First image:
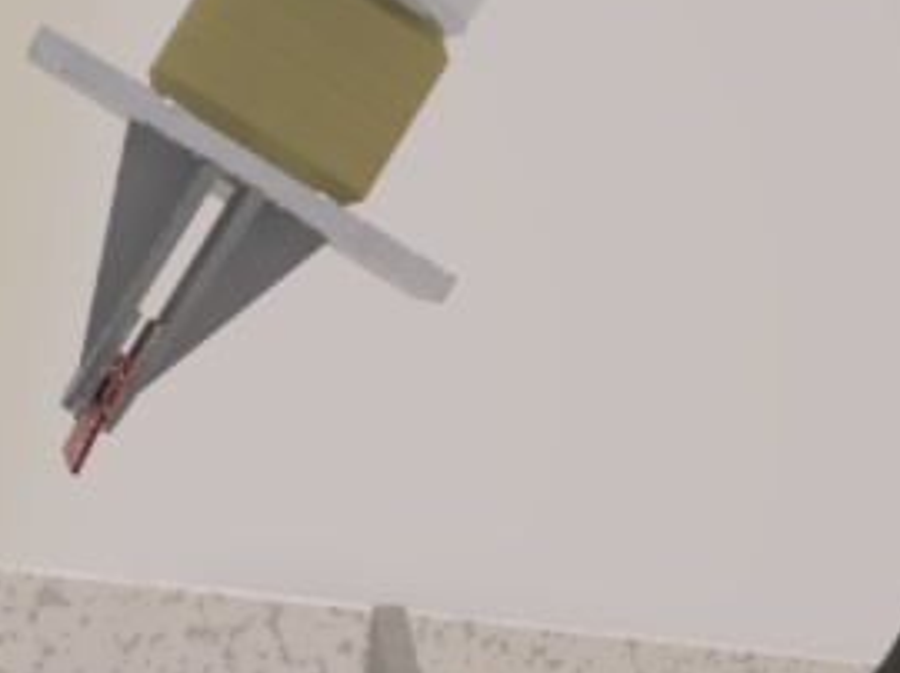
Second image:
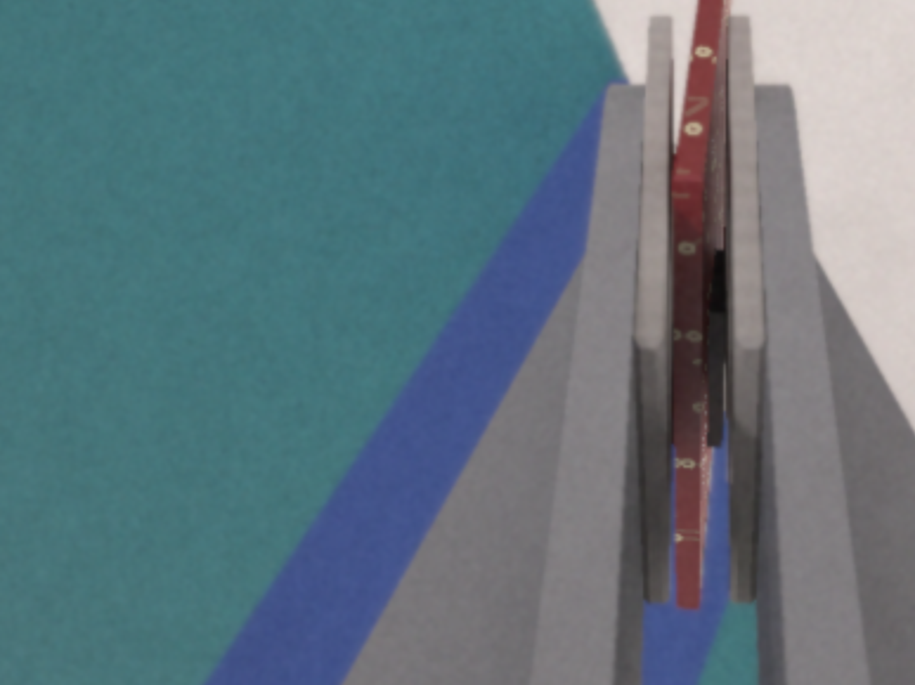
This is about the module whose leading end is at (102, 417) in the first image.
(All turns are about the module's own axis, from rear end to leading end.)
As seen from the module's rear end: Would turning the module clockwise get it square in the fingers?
no

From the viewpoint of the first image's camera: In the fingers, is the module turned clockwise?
no

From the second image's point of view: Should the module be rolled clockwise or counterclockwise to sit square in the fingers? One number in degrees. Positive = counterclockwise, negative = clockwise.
5

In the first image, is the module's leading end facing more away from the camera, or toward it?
toward
